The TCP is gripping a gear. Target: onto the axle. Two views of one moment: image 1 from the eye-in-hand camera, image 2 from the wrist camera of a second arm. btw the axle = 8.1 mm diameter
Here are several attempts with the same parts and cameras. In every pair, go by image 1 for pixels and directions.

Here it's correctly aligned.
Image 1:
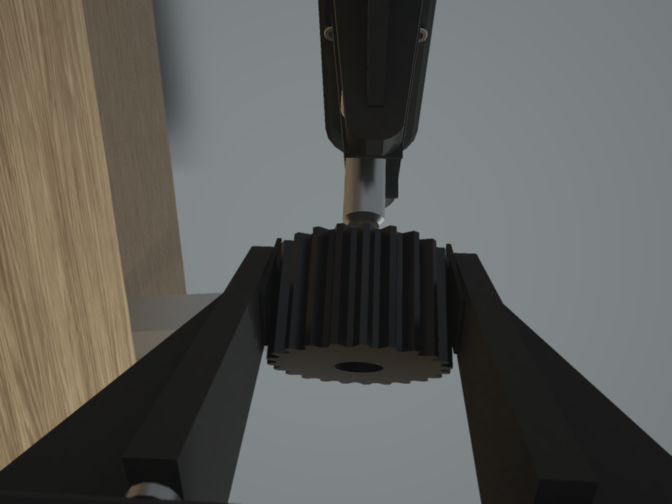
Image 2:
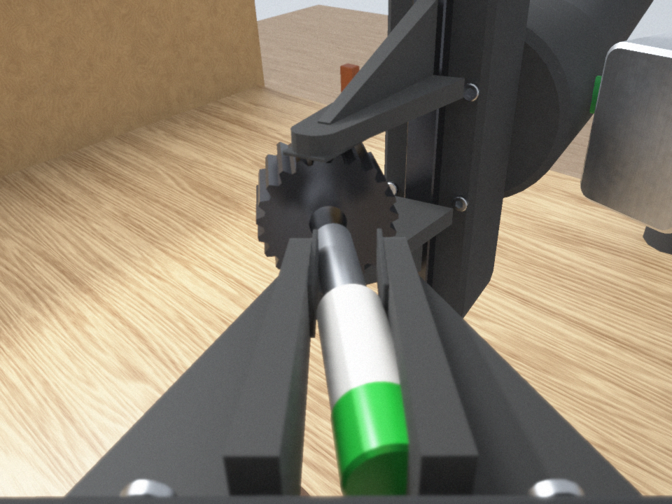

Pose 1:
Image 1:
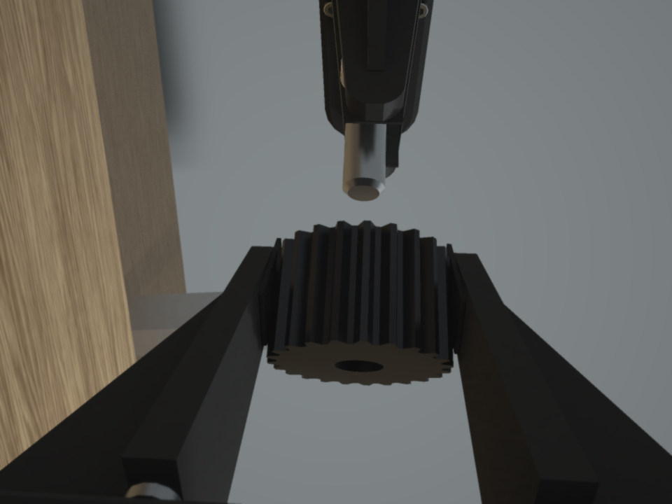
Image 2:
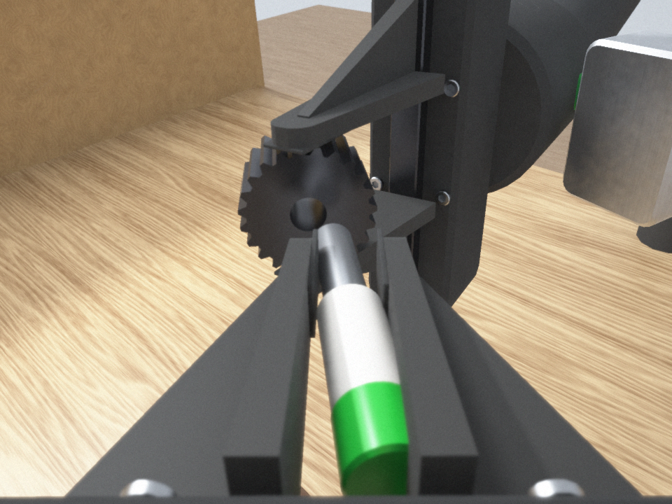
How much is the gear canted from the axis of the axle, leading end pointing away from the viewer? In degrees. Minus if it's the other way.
1

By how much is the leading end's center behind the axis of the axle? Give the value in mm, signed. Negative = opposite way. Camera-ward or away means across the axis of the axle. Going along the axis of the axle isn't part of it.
4.0

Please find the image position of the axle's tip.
(363, 193)

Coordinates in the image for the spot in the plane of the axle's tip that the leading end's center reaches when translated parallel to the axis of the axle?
(364, 203)

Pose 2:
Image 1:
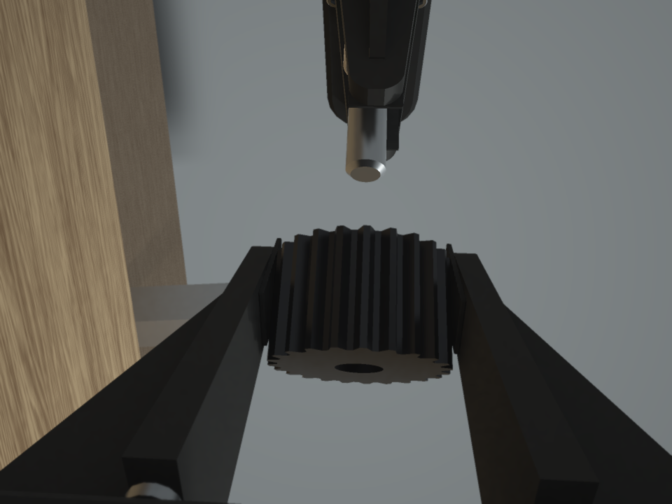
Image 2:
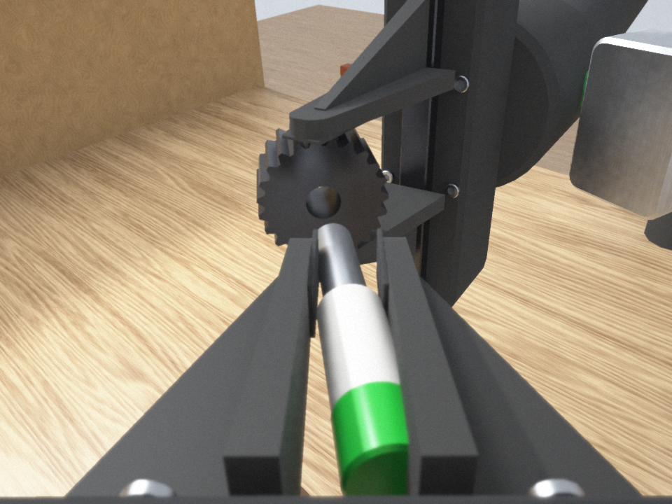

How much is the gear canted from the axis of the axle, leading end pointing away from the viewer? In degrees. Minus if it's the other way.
0

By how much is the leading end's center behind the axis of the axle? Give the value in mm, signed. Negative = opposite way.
-0.1

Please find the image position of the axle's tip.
(365, 174)

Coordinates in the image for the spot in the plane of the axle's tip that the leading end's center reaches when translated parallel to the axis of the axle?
(365, 174)

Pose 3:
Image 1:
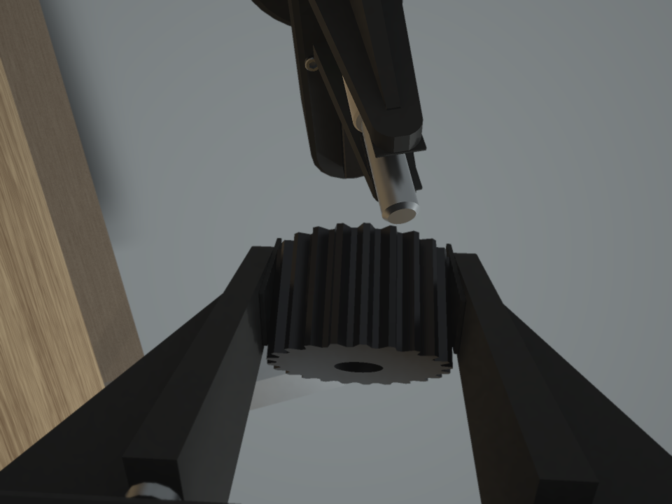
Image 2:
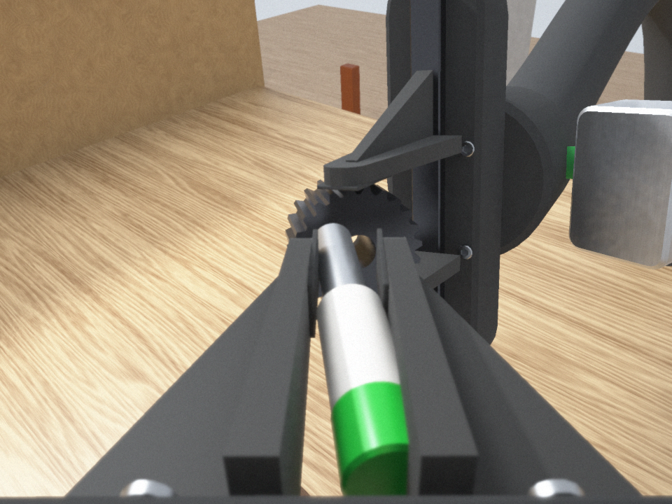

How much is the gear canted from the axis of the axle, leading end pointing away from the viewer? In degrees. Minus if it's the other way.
-2

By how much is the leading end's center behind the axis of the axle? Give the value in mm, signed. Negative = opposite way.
-9.3

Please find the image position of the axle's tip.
(401, 216)

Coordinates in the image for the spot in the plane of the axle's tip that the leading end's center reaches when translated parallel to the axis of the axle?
(350, 204)

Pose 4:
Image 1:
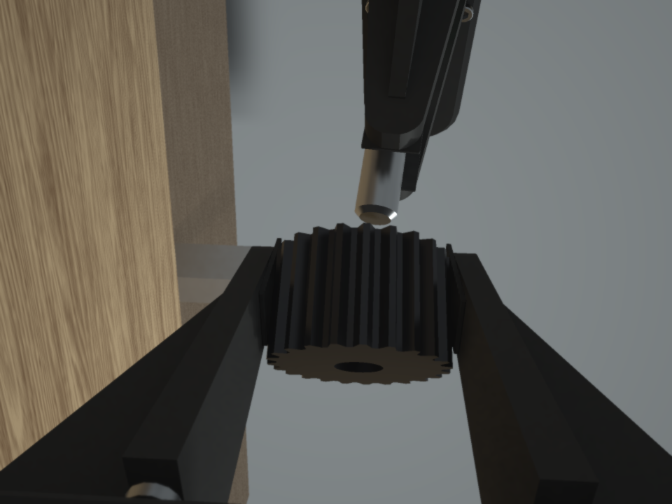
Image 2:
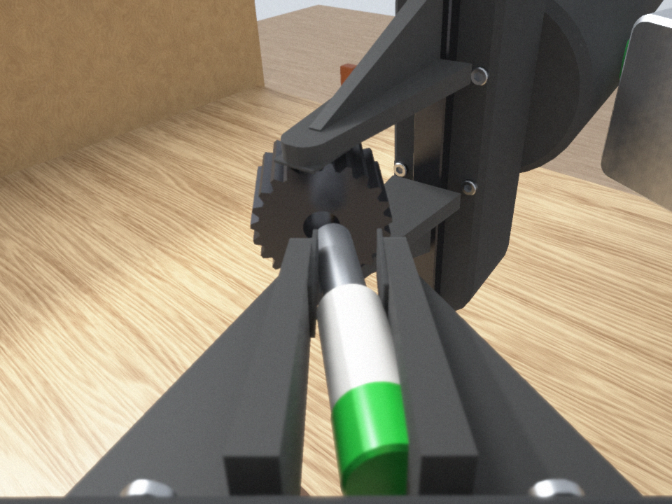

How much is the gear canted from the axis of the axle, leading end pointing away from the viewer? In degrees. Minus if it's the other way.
4

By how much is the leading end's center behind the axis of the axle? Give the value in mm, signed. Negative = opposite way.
1.5

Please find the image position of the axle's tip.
(375, 218)

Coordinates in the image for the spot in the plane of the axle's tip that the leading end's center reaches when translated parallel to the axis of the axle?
(368, 220)

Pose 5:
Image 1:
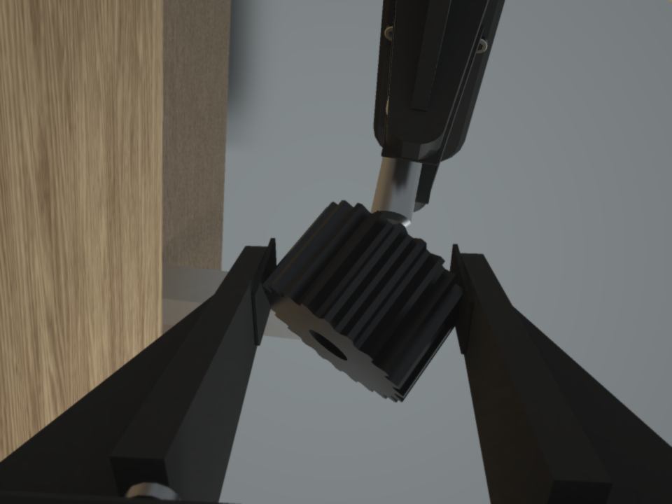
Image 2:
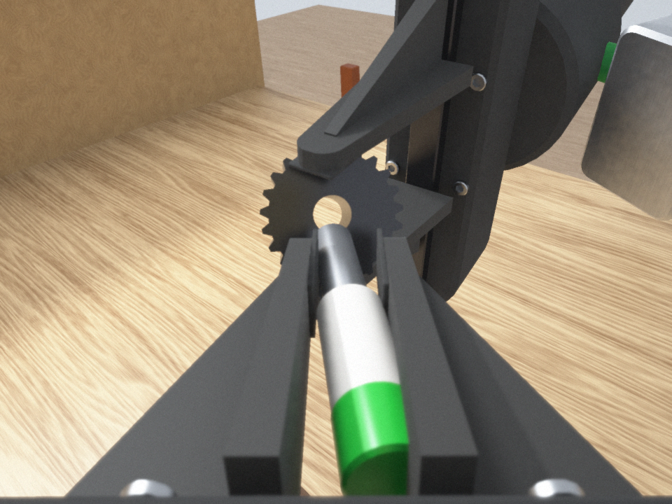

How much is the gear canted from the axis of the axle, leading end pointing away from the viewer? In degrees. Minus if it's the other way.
-1

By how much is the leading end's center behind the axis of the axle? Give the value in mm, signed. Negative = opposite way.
-1.1

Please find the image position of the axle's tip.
(389, 225)

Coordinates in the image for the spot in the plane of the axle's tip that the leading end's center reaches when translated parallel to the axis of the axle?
(400, 225)
